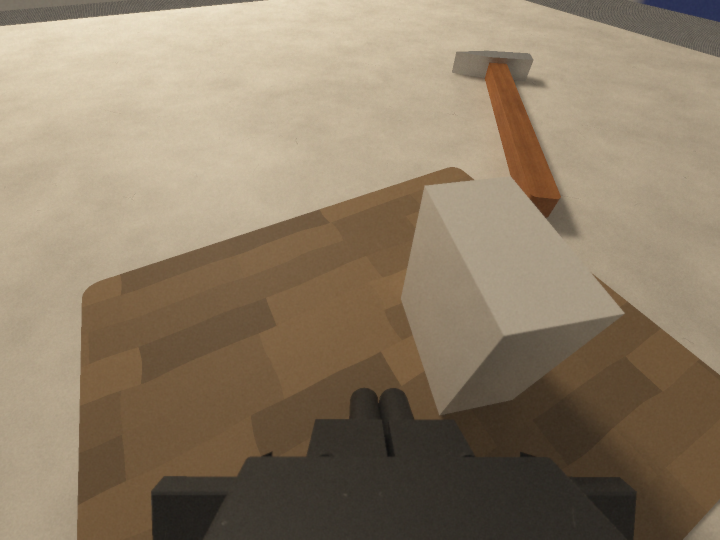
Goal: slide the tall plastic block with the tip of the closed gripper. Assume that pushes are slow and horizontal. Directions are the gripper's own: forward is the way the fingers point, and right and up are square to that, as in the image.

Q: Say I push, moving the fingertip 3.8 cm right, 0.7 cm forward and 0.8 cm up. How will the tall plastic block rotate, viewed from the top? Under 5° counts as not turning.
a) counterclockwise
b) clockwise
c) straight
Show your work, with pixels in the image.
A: The push goes from (378, 406) to (461, 380).
In the image, it goes mostly right.
The center of mass is at (472, 303). Projected to the push's height, it's at (453, 338).
The push's line passes below the center of mass.
Pushing right, below the center of mass, turns it counterclockwise.
Answer: a
